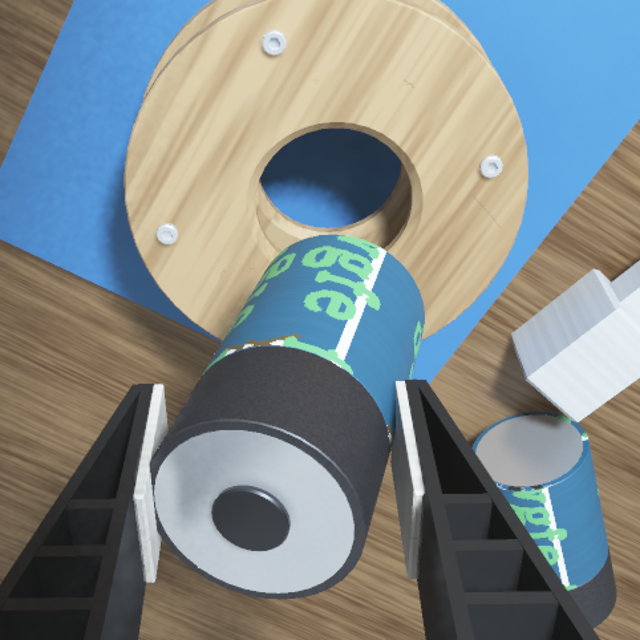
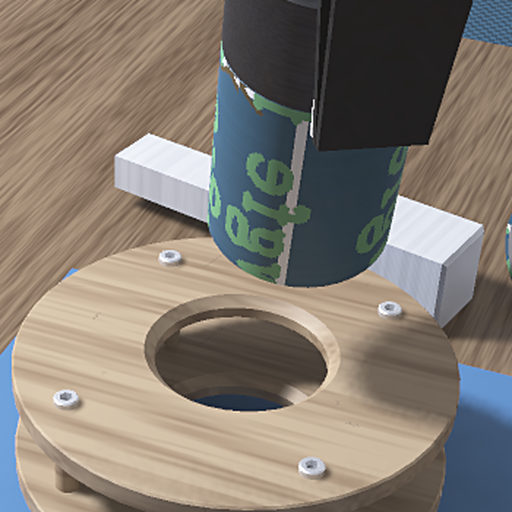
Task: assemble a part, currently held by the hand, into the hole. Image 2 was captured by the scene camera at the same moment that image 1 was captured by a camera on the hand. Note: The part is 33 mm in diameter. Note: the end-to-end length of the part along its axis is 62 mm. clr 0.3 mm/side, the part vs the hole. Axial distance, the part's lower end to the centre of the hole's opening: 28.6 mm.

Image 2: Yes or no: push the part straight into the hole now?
No. Tilt the part's back end 2 degrees left and 15 degrees away from the camera, pivoting on its tip. Move the part 8 mm left and 2 mm toward the camera. Then guide it straight in.
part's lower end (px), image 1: (340, 311)
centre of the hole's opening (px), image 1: (334, 207)
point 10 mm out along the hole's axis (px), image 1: (336, 228)
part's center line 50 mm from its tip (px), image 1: (272, 469)
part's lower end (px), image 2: (297, 220)
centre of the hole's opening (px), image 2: (241, 349)
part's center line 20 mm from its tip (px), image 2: (310, 139)
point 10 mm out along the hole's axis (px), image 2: (244, 307)
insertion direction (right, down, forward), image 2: [0.00, 0.80, 0.60]
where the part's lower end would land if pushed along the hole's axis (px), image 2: (286, 346)
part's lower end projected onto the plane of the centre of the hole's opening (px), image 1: (333, 244)
